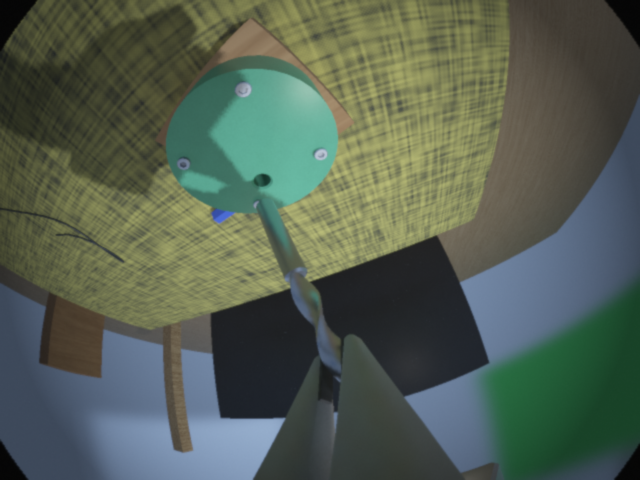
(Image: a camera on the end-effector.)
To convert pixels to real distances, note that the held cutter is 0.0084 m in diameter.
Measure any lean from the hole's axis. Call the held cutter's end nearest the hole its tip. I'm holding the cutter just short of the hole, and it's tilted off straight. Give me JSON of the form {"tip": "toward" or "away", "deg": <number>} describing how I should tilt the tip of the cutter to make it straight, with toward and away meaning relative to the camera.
{"tip": "toward", "deg": 7.4}
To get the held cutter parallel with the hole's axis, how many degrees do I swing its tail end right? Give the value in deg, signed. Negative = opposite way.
-12.3
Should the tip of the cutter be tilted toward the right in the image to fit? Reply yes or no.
yes
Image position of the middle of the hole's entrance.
(262, 181)
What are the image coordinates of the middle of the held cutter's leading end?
(264, 204)
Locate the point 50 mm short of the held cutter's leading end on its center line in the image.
(308, 300)
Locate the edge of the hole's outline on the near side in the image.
(261, 174)
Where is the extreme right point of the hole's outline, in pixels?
(270, 181)
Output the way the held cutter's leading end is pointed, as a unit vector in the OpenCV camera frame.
[-0.42, -0.71, 0.56]
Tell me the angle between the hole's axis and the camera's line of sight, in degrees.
40.6°
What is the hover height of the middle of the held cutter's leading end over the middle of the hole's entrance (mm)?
15 mm
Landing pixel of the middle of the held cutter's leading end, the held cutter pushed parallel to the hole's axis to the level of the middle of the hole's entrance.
(263, 182)
